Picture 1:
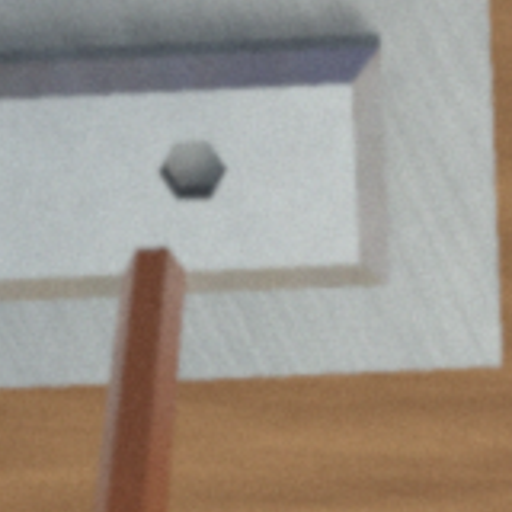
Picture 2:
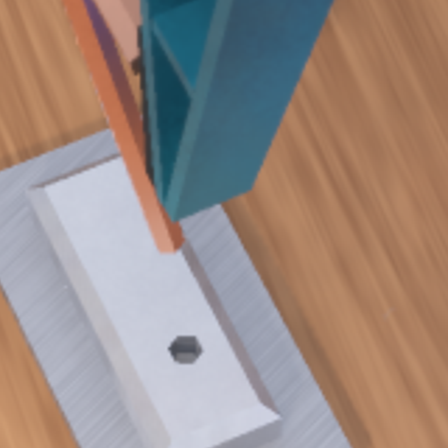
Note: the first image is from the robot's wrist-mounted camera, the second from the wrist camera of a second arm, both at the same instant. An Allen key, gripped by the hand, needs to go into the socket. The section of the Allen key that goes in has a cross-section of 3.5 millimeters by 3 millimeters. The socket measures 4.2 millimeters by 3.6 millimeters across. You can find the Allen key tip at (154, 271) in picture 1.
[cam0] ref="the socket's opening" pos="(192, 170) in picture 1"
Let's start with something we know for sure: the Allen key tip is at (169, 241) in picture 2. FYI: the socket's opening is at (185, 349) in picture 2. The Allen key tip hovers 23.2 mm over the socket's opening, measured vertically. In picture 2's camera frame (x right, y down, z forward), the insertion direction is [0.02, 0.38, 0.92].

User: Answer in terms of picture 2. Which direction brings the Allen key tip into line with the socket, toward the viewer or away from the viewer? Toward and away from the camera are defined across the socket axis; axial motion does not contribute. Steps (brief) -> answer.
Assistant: Tip at (169, 241), socket at (185, 349)
Gap along the axis ≈ 23.2 mm
Pushed straight in, it lands at (174, 344)
Its miss has a component of 5.6 px away from the viewer
Scale that way ≈ 7.6 px/mm
Offset = 5.6 / 7.6 = 0.7 mm
So: toward
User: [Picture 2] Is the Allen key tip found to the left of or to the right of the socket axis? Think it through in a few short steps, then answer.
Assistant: Tip at (169, 241), socket at (185, 349)
Gap along the axis ≈ 23.2 mm
Pushed straight in, it lands at (174, 344)
Its miss has a component of 10.8 px to the left
Scale that way ≈ 8.59 px/mm
Offset = 10.8 / 8.59 = 1.3 mm
So: left
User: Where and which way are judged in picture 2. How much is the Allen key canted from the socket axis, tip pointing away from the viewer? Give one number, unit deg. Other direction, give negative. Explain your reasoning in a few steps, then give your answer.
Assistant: If it were straight, the Allen key would be seen about 31° from end-on
It's seen about 28° from end-on
Its back end leans 31 - 28 = 3° toward the viewer, so its tip points away from the viewer
So: 3
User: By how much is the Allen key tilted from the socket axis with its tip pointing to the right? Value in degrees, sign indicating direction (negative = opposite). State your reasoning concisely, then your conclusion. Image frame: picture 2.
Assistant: Tip at (169, 241)
30 mm back along its center line: (117, 99)
If it were straight, that would be at (161, 78)
The difference has a component of 44.9 px to the left
At about 10.46 px/mm, that's 44.9 / 10.46 = 4.3 mm
Its back end leans asin(4.3 / 30) = 8° that way, so its tip points to the right
So: 8
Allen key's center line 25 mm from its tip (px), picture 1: (134, 468)
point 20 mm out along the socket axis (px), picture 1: (177, 242)
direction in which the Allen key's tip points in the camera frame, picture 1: [-0.01, -0.36, 0.93]
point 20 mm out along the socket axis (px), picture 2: (181, 262)
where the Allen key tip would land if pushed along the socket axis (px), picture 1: (174, 185)
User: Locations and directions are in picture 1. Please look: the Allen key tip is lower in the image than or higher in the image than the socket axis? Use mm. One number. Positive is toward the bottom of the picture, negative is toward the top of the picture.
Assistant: 0.9
